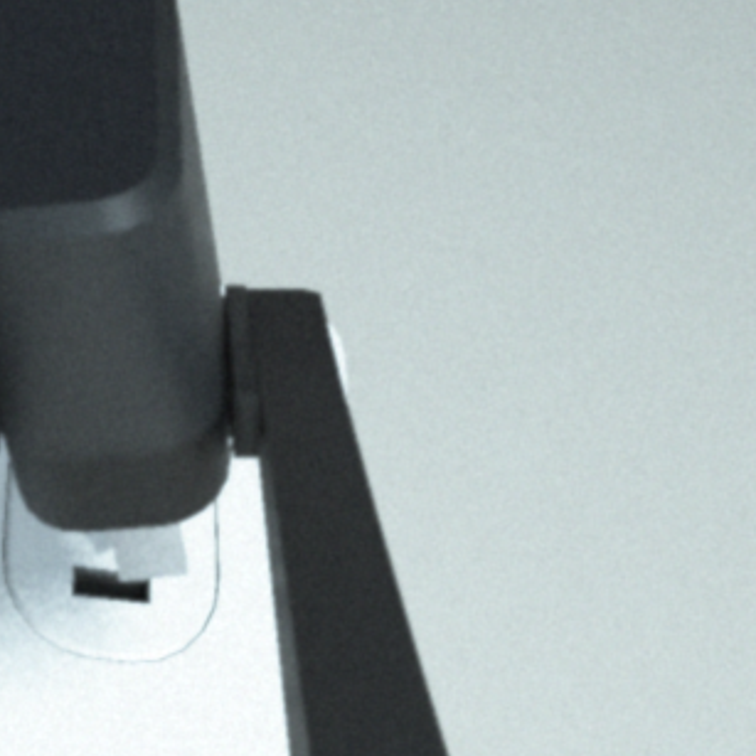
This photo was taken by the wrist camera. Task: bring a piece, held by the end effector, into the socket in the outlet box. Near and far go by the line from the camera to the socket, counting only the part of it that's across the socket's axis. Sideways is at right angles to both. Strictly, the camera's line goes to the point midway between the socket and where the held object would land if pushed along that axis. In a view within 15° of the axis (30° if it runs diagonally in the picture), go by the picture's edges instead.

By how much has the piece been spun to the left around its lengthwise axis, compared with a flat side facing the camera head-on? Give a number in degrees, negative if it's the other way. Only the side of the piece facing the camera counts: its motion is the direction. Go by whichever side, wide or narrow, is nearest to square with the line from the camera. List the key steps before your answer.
Across its tip, its midline runs from (121, 515) to (186, 510)
Square to the camera, that would run from (121, 520) to (186, 505)
So it's rolled about 10° to the left
So: 10
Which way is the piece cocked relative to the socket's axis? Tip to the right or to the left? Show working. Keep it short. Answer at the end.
Tip at (154, 512)
50 mm back along its center line: (70, 121)
If it were straight, that would be at (322, 225)
The difference has a component of 272.6 px to the left
At about 13.21 px/mm, that's 272.6 / 13.21 = 20.6 mm
Its back end leans asin(20.6 / 50) = 24° that way, so its tip points to the right
So: Right
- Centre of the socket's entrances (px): (113, 518)
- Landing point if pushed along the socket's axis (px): (147, 523)
